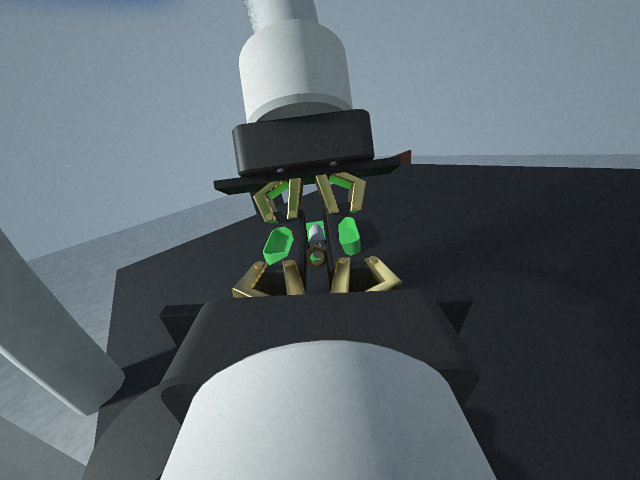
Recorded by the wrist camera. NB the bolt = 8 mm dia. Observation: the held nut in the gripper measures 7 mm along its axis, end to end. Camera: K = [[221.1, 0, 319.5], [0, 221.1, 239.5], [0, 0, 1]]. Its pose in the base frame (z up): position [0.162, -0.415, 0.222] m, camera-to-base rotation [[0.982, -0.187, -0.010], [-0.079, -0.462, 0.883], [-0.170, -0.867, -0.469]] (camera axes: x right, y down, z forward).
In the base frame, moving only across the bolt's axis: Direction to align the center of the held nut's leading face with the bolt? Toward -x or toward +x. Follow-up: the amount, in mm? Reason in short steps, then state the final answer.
Move to the right ≈ 1.7 mm, along [0.99, -0.03, -0.11]
Move away from the viewer ≈ 0.2 mm, along [-0.12, -0.24, -0.96]
x: 1.7 × 0.99 + 0.2 × -0.12 = 1.7 mm
Final answer: +x, 1.7 mm
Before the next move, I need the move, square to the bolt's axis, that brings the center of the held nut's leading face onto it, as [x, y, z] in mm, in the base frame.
[1.7, -0.1, -0.4]
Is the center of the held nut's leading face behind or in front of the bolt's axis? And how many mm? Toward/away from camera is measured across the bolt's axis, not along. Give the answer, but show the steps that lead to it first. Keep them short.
Leading end at (315, 254), bolt at (318, 253)
Gap along the axis ≈ 3.3 mm
Pushed straight on, it lands at (315, 253)
Its miss has a component of 0.2 px toward the viewer
Scale that way ≈ 1.46 px/mm
Offset = 0.2 / 1.46 = 0.1 mm
Final answer: in front, 0.1 mm
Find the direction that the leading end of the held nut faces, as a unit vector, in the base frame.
[-0.12, 0.97, -0.22]
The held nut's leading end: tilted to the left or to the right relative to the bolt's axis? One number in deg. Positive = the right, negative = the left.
-7
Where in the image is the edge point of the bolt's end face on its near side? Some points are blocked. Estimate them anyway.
(317, 247)
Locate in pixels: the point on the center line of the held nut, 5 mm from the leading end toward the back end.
(316, 257)
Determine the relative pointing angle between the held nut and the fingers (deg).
18°
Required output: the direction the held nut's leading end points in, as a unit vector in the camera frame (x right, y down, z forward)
[-0.16, -0.24, 0.96]
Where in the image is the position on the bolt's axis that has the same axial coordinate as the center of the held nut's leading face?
(318, 254)
